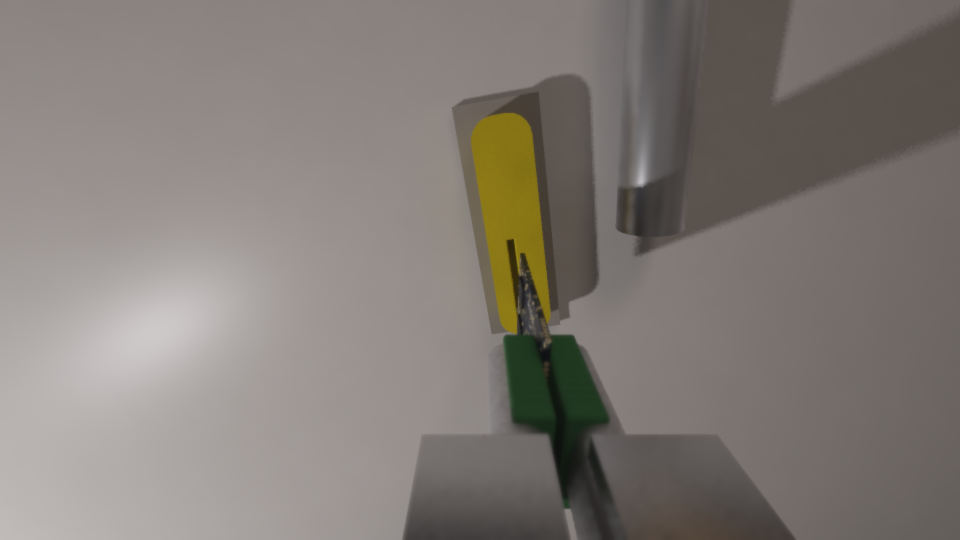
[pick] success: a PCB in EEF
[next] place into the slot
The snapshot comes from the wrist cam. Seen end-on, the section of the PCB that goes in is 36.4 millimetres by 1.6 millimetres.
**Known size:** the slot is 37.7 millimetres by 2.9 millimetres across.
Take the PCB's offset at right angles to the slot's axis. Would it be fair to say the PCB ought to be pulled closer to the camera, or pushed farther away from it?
pushed
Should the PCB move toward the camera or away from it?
away
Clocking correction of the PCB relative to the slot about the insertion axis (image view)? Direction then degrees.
CCW 9 deg
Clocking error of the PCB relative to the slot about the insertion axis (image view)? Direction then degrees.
CW 9 deg
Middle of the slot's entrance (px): (516, 282)
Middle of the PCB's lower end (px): (520, 299)
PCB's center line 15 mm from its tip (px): (524, 320)
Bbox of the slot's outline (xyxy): [506, 239, 525, 322]
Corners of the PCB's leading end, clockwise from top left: (520, 252), (524, 252), (520, 342), (516, 342)
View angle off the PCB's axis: 27°
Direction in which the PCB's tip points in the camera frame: [0.01, -0.36, 0.93]
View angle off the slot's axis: 25°
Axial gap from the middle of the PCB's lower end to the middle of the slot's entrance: 18 mm
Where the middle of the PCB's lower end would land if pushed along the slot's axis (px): (515, 280)
